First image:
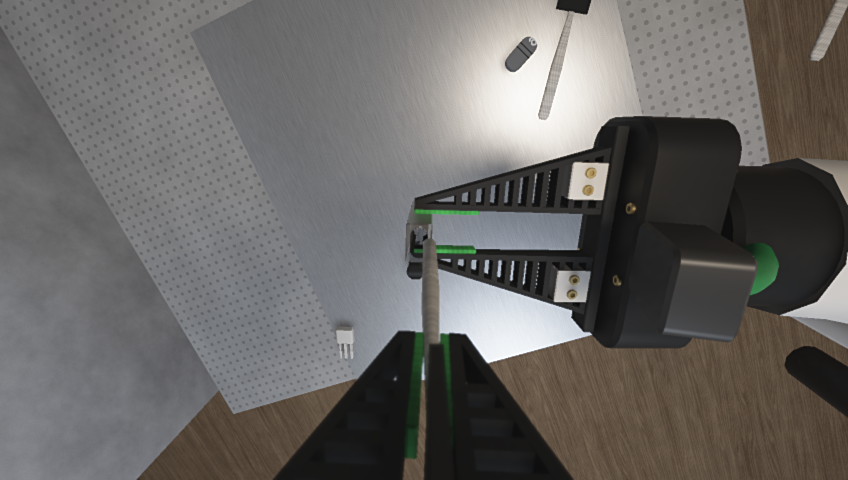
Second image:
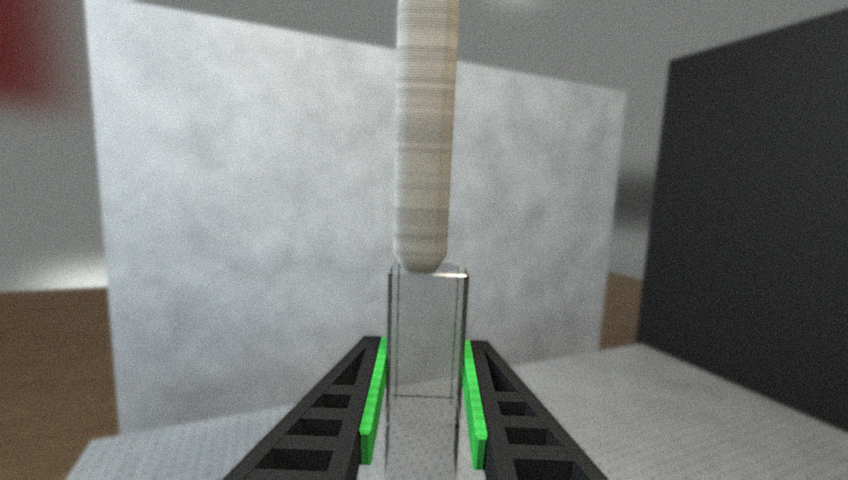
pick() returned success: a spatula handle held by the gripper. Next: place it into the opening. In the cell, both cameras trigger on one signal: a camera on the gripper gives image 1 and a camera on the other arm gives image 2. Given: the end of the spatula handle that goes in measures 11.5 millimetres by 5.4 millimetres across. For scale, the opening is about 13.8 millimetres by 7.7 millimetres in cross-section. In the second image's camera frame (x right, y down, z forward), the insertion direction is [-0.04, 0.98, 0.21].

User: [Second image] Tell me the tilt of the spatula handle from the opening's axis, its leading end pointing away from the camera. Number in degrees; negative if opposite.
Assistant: 1

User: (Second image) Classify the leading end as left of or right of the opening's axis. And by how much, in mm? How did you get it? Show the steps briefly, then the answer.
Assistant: Leading end at (419, 271), opening at (428, 266)
Gap along the axis ≈ 0.2 mm
Pushed straight in, it lands at (419, 271)
Its miss has a component of 9.3 px left
Scale that way ≈ 4.53 px/mm
Offset = 9.3 / 4.53 = 2.1 mm
=> Left, 2.1 mm

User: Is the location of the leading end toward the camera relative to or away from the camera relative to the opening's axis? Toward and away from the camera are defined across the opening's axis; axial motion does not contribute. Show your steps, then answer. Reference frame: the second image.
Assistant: The second image: leading end at (419, 271), opening at (428, 266)
The first image: leading end at (429, 248), opening at (418, 243)
Let g be the gap along the axis, d the offset away from the second image's camera, and s the offset to the right in the second image
s ≈ -2.1 mm
In the second image it looks -1.1 mm out along the axis: 0.96 g + 0.28 d = -1.1
In the first image it looks 4.8 mm across the axis (right is positive): -1.0 d - 0.09 s = 4.8
Solving: g = 0.2 mm, d = -4.6 mm
=> Toward
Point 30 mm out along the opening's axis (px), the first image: (415, 267)
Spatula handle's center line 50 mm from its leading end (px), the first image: (430, 297)
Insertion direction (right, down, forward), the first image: [0.02, -0.28, 0.96]
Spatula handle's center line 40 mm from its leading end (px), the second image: (426, 71)
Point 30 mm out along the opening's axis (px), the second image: (434, 128)
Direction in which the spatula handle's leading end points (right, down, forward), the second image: [-0.04, 0.97, 0.22]
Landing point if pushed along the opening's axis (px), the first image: (429, 248)

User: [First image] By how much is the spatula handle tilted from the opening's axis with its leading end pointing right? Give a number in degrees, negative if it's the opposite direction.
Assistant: -1

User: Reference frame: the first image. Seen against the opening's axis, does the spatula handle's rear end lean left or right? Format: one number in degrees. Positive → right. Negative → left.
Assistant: 1
